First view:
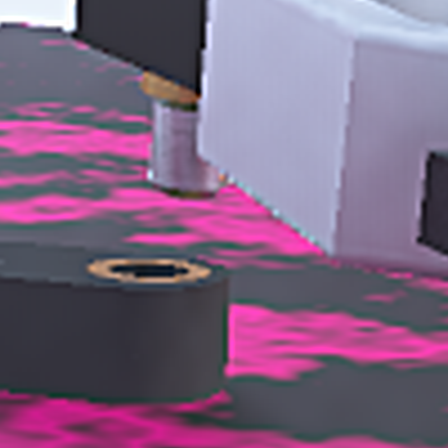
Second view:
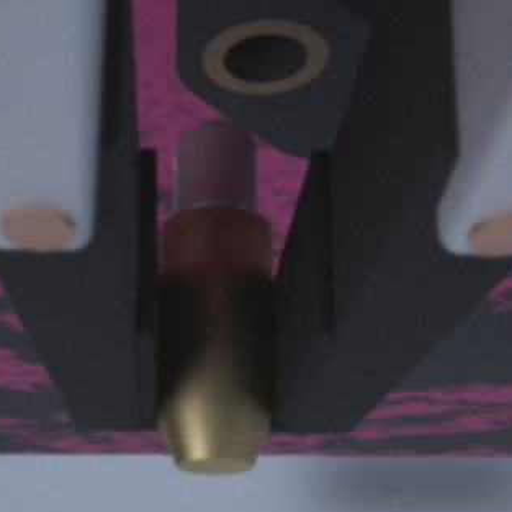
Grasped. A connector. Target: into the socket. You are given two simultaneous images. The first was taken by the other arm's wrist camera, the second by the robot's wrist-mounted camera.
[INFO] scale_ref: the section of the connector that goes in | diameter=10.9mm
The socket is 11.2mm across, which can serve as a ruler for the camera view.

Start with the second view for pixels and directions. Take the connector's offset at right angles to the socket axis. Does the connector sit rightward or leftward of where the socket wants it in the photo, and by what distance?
Leftward, 6 mm
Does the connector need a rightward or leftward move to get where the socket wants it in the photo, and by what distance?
Rightward, 6 mm
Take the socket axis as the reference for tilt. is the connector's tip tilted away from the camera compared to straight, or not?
yes
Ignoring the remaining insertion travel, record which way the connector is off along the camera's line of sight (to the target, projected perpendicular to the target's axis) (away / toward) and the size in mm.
Away, 1 mm
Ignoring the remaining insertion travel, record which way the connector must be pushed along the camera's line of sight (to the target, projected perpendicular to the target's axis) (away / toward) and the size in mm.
Toward, 1 mm
